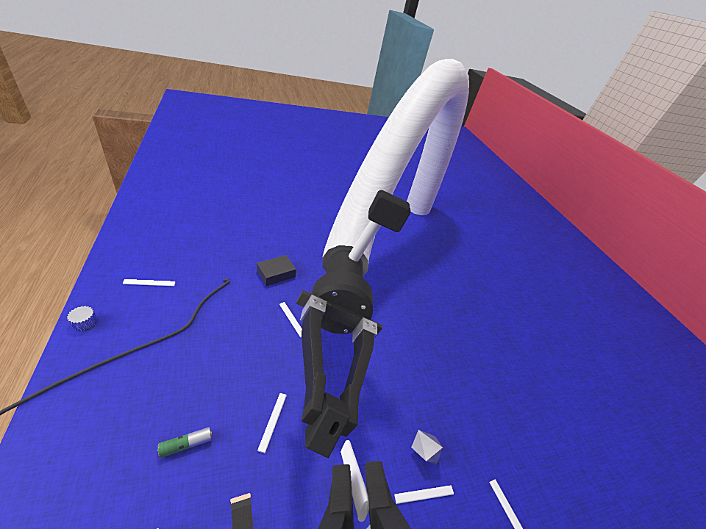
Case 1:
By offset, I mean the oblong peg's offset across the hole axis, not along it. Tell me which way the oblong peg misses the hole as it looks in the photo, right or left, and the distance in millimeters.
Right, 4.4 millimeters
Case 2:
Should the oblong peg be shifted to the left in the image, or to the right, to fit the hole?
It should be shifted to the left.
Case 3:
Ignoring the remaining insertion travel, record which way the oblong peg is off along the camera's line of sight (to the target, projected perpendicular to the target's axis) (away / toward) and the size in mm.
Away, 1.4 mm
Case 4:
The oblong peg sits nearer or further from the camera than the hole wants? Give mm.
Further, 1.4 mm.
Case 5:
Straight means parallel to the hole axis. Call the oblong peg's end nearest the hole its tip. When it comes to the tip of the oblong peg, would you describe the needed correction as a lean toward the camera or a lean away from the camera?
Toward
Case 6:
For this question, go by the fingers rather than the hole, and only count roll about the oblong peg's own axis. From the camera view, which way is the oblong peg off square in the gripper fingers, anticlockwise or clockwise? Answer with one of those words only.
clockwise
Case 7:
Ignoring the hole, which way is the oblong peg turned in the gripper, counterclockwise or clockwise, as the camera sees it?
It's turned clockwise in the gripper.
